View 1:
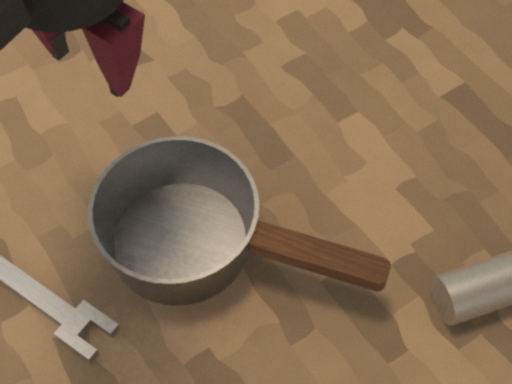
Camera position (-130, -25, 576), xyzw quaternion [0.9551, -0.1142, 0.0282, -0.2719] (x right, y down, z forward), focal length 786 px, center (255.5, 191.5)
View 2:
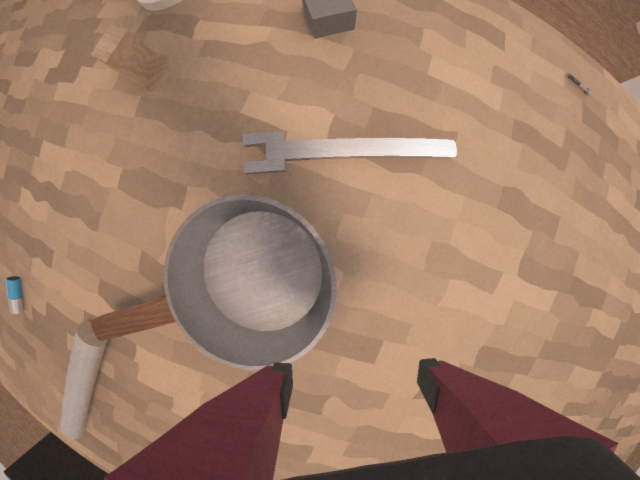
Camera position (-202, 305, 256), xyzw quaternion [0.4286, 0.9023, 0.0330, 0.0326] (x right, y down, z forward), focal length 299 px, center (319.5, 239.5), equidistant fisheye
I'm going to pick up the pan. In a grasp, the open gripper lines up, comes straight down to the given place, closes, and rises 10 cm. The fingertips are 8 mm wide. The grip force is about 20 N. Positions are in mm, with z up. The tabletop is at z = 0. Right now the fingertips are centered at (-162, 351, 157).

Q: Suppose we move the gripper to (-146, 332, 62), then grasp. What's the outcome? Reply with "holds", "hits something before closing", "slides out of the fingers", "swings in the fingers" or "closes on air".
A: closes on air
